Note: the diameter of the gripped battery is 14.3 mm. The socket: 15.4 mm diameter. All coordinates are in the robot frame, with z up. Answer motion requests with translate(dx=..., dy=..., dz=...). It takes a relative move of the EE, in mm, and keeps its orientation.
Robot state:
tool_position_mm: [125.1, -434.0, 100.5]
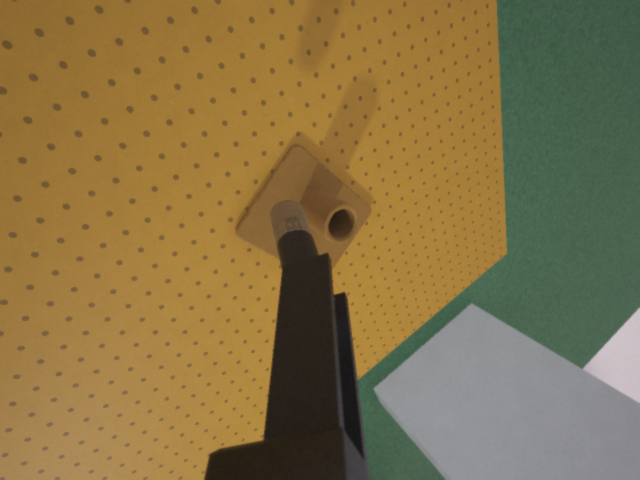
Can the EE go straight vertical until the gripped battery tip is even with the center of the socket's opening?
translate(dx=0.0, dy=0.0, dz=-4.7)

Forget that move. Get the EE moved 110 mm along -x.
translate(dx=-110.0, dy=0.0, dz=0.0)
